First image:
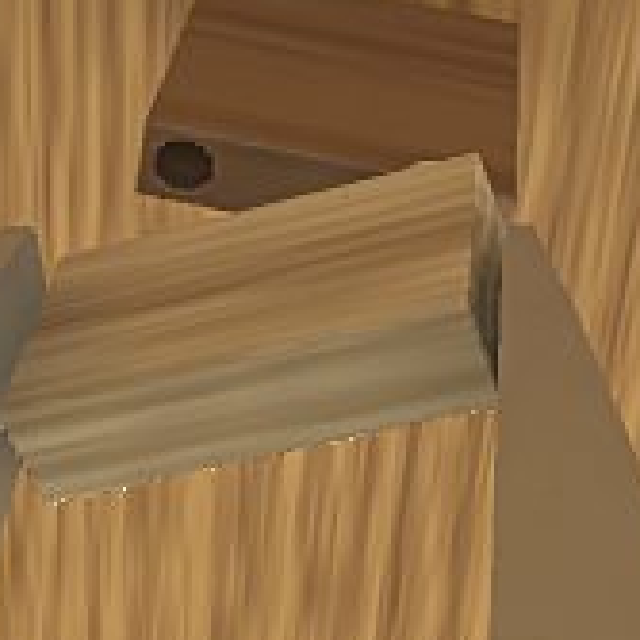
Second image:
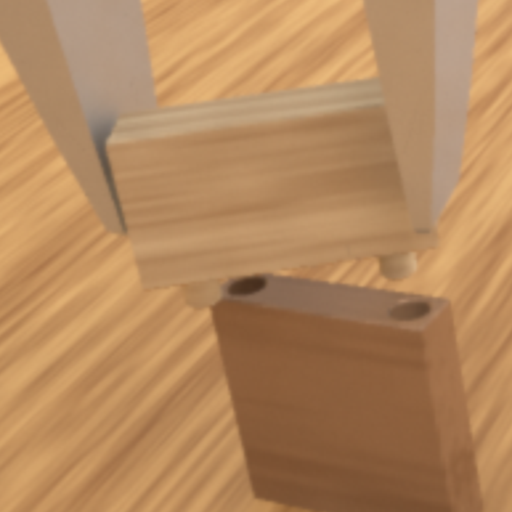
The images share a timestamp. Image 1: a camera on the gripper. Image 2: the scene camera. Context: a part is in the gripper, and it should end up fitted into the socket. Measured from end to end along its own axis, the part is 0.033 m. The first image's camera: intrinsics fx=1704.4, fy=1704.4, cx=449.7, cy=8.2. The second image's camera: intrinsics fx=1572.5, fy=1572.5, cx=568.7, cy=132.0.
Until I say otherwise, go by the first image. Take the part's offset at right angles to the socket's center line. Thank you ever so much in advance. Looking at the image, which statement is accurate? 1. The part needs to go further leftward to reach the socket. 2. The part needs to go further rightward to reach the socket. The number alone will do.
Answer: 2
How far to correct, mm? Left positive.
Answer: -3 mm
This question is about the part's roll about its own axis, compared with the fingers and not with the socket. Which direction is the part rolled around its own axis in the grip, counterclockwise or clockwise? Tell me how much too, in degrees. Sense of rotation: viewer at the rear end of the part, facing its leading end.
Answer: Counterclockwise, 16 degrees
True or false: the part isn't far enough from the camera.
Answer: False
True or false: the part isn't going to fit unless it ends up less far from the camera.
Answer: True
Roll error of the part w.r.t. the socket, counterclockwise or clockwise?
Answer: Counterclockwise
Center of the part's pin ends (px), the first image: [292, 215]
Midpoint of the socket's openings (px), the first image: [324, 196]
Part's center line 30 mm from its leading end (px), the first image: [251, 391]
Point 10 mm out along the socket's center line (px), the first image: [314, 247]
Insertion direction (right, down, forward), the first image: [0.04, -0.45, 0.89]
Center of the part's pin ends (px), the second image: [302, 287]
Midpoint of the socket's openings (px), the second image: [326, 297]
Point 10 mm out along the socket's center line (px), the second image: [315, 244]
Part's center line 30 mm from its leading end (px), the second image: [267, 122]
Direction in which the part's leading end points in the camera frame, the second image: [0.11, 0.91, 0.40]
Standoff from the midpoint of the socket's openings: 2 mm
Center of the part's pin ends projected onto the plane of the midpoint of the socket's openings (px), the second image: [304, 299]
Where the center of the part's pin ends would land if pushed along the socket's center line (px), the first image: [295, 203]
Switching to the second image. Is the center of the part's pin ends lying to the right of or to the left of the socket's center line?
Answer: Left
